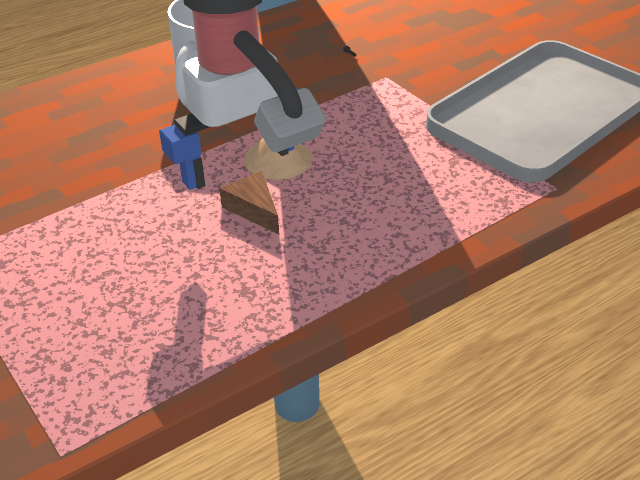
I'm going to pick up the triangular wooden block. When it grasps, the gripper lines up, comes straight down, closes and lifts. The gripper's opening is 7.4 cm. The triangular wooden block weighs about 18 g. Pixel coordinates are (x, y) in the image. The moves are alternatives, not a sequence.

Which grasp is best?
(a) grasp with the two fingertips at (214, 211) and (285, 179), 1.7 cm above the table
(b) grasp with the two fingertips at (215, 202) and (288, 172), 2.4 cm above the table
(a)

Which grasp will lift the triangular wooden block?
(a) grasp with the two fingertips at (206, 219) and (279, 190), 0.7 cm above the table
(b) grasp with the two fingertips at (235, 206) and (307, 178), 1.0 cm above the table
(a)

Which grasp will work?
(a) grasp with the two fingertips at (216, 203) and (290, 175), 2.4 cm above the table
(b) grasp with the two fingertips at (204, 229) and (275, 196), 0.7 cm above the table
(b)

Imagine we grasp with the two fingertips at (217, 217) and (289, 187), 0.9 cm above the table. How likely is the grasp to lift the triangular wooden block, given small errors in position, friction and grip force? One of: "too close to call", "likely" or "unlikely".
likely

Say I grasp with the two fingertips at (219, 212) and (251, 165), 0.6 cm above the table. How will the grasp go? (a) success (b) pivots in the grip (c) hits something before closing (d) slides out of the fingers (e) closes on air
c

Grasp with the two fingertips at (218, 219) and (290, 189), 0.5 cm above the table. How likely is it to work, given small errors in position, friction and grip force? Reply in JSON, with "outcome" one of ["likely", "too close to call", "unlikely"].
{"outcome": "likely"}
